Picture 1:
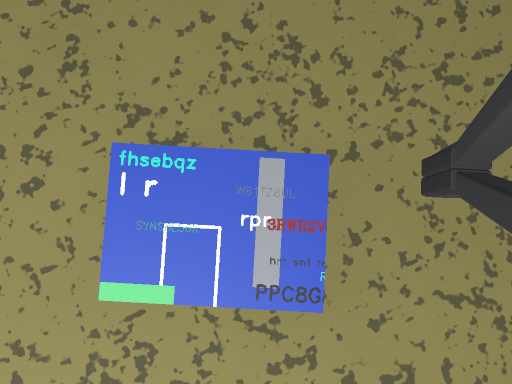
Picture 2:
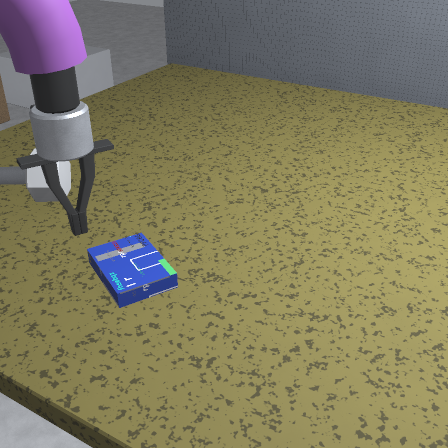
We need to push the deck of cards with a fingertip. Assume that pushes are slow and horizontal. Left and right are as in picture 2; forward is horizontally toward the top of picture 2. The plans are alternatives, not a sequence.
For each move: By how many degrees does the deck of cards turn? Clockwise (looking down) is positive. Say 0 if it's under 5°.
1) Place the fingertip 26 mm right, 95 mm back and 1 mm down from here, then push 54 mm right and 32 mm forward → 0
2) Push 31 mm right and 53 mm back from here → -8
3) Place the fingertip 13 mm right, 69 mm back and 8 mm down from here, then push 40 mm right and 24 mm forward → 30
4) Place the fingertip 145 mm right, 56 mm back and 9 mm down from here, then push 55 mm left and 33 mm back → 27
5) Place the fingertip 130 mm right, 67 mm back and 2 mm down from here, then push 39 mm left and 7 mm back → 9
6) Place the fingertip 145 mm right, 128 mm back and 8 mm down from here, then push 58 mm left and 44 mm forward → 0
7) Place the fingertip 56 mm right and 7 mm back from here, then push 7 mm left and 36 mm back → -10
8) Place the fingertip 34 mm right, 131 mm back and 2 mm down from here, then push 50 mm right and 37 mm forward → -30
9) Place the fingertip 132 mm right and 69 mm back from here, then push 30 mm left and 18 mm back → 18
